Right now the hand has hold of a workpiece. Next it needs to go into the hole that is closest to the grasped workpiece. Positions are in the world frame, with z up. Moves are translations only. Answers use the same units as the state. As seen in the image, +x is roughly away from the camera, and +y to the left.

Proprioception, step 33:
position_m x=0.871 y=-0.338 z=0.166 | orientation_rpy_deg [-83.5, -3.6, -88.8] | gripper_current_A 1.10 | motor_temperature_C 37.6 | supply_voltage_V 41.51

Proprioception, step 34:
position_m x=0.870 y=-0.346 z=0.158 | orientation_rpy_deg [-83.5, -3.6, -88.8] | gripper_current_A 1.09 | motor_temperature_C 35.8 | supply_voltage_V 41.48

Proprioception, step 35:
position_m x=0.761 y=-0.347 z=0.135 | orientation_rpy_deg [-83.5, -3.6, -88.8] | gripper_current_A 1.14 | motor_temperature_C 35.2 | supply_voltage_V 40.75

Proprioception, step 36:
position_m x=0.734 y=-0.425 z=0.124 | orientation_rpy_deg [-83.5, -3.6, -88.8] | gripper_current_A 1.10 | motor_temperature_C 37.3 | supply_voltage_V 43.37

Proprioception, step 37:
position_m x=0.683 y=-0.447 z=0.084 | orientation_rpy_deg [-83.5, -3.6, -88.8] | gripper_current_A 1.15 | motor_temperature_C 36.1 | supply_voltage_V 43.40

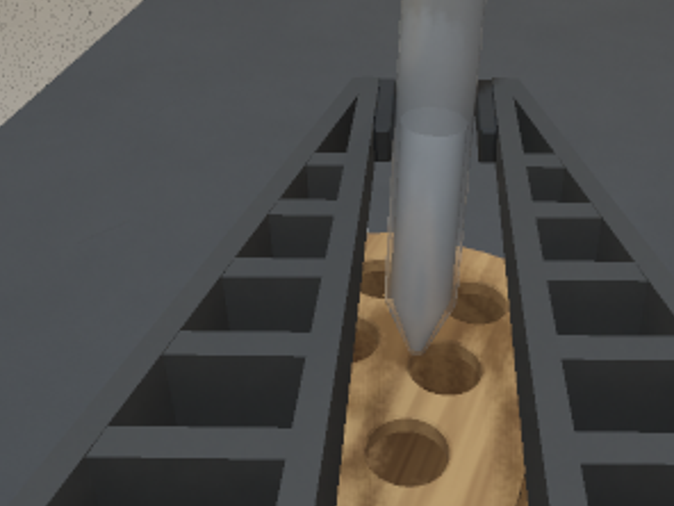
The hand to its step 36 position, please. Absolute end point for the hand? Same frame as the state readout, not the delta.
x=0.734 y=-0.425 z=0.124
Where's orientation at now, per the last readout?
[-83.5, -3.6, -88.8]
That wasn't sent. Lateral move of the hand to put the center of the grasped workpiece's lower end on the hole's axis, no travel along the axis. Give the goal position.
x=0.682 y=-0.452 z=0.084
